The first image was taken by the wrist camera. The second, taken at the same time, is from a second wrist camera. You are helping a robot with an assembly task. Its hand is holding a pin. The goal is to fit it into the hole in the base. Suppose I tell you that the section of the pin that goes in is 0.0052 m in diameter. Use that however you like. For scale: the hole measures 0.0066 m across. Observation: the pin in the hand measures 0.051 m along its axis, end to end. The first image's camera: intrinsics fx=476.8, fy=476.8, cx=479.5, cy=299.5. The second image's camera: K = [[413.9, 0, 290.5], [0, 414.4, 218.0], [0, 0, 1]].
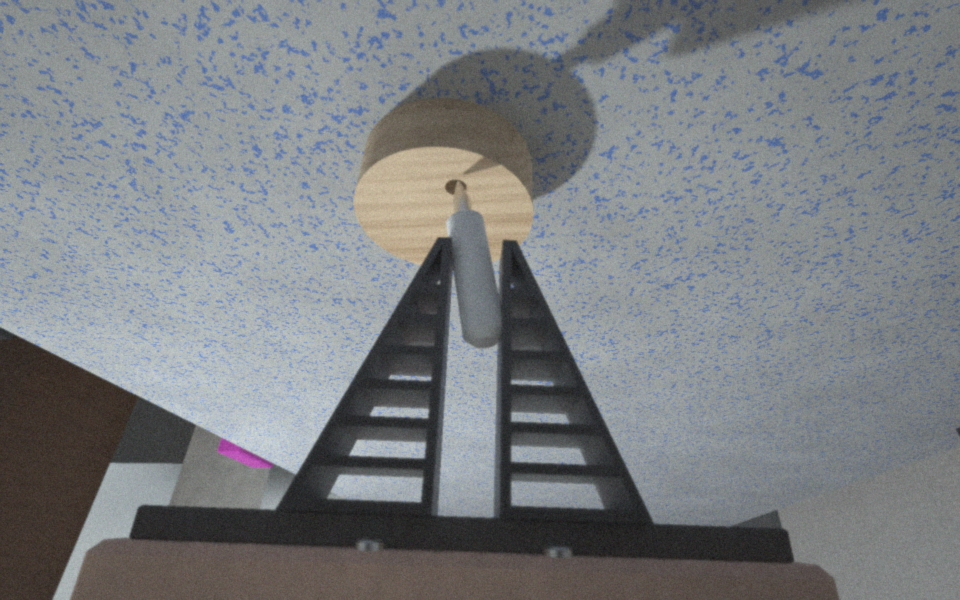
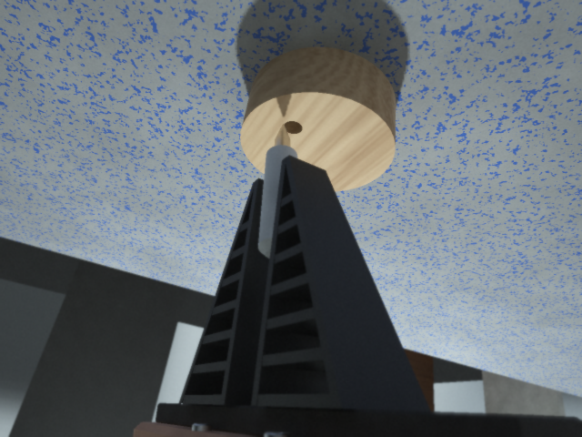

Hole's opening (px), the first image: [456, 187]
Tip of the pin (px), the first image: [458, 181]
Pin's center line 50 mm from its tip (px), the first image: [484, 338]
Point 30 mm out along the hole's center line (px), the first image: [449, 271]
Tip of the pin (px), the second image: [283, 124]
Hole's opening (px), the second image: [293, 127]
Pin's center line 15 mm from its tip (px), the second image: [281, 156]
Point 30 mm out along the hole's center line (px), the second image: [280, 201]
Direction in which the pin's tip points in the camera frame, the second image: [0.02, -0.80, 0.60]
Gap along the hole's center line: 1.9 mm
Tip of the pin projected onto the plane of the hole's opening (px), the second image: [284, 120]
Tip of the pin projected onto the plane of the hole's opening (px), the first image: [458, 177]

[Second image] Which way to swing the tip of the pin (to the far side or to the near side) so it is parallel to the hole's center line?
Near side

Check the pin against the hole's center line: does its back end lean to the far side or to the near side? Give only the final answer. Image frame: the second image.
Near side

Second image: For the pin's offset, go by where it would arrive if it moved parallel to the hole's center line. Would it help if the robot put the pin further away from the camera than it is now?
Yes

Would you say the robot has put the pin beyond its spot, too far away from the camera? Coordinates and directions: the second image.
No

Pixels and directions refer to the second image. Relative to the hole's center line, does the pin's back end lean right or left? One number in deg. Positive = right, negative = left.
5

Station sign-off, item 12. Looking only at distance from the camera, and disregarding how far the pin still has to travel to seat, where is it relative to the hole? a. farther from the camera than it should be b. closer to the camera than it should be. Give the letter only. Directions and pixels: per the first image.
b
